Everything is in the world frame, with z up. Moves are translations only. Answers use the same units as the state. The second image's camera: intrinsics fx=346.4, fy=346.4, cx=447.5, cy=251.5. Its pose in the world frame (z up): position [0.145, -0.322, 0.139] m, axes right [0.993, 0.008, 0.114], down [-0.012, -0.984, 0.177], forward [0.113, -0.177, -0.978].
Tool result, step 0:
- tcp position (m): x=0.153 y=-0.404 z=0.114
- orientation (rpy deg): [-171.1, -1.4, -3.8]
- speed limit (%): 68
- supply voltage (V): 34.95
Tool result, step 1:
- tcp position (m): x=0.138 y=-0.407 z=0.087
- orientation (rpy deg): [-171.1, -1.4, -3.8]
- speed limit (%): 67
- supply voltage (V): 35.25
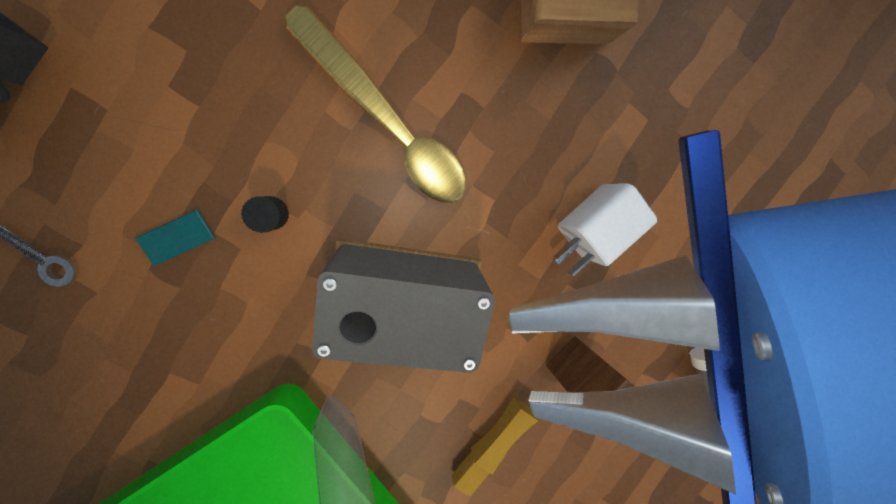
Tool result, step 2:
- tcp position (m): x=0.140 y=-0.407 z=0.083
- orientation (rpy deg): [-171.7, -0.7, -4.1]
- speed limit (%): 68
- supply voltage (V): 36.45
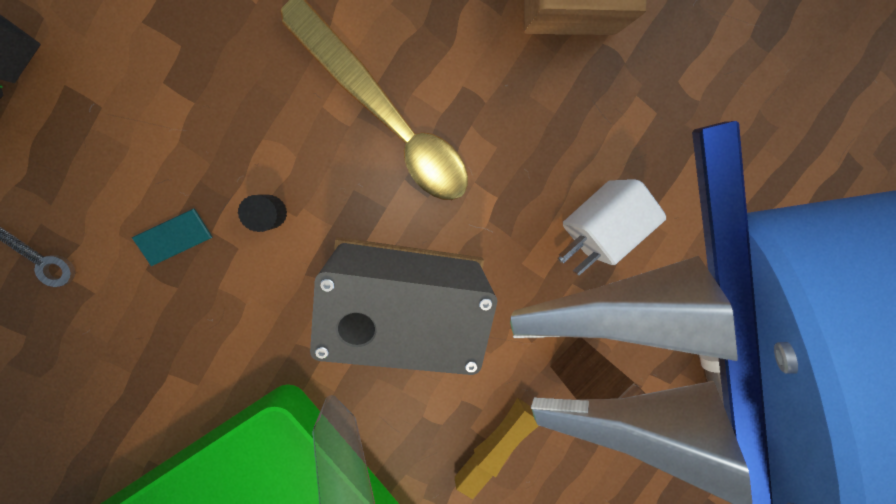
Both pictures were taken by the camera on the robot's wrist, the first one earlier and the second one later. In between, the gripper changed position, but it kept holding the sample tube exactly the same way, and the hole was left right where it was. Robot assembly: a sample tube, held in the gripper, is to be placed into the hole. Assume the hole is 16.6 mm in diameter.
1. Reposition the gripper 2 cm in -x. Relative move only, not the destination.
x=-0.020 y=0.000 z=0.000

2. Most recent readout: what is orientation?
[-171.7, -0.7, -4.1]
